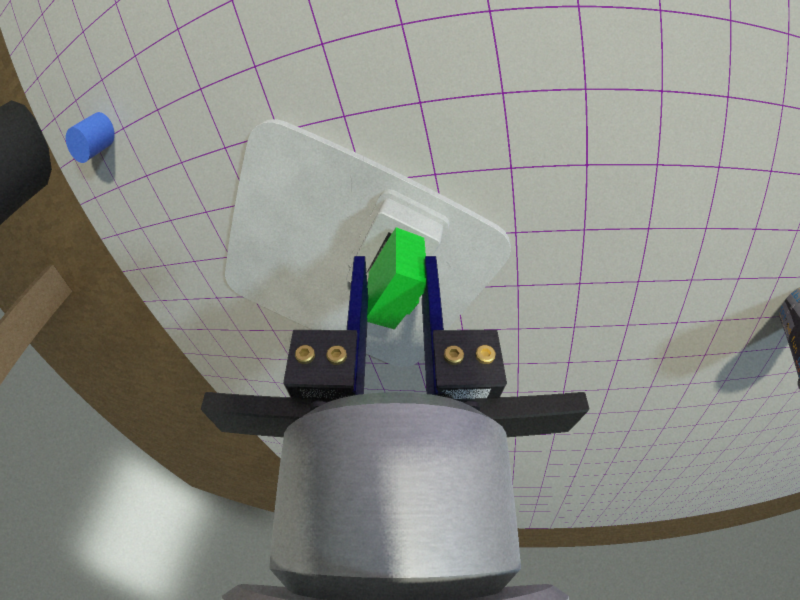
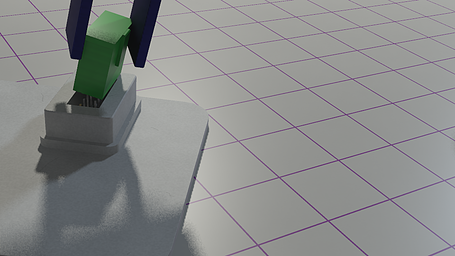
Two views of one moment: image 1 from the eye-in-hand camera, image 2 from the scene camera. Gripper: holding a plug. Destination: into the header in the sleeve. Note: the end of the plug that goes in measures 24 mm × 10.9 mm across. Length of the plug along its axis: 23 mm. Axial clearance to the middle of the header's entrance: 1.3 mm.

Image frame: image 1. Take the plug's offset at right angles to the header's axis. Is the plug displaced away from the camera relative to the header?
No
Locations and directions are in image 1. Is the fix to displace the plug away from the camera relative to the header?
Yes
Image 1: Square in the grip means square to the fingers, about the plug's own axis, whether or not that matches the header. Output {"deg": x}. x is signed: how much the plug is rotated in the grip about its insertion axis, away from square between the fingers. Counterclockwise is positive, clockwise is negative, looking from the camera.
{"deg": -25}
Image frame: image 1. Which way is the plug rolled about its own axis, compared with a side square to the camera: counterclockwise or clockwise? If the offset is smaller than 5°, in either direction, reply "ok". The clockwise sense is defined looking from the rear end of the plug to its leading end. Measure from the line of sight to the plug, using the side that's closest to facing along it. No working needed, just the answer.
clockwise
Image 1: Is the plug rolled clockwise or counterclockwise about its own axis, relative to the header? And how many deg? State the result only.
clockwise, 1°
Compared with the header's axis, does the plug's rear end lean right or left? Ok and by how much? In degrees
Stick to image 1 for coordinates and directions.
right, 12°
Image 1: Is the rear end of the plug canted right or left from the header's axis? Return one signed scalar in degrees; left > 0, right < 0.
-12
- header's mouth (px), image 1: (389, 262)
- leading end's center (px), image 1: (395, 255)
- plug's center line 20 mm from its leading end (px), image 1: (395, 297)
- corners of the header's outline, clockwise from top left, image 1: (388, 231), (418, 246), (390, 289), (363, 277)
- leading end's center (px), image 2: (97, 81)
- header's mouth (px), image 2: (93, 91)
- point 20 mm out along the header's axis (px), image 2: (91, 39)
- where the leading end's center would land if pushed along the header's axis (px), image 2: (97, 84)
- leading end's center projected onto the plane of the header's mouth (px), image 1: (396, 252)
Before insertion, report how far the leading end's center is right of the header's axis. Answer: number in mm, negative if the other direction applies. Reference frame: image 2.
+2
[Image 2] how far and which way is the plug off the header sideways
2 mm right
